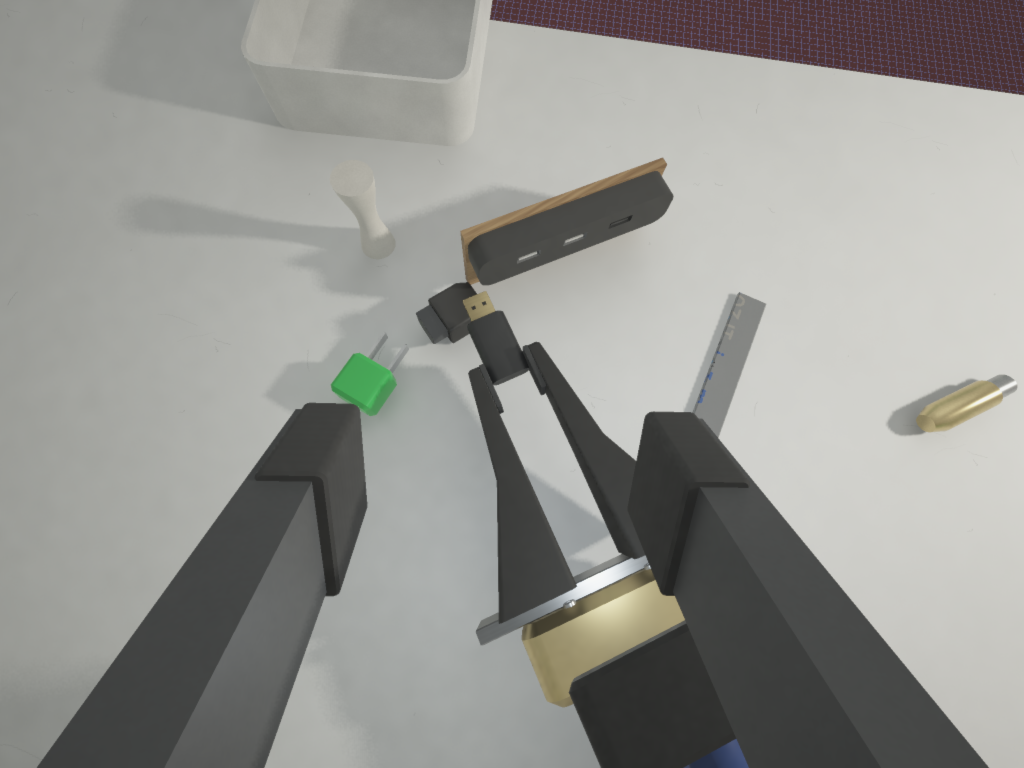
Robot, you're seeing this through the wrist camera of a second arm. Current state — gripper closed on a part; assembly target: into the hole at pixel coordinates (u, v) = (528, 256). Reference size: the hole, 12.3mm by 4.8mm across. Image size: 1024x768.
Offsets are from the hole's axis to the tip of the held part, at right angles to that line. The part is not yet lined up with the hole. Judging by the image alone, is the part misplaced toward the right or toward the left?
Toward the left

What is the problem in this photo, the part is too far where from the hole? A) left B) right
A
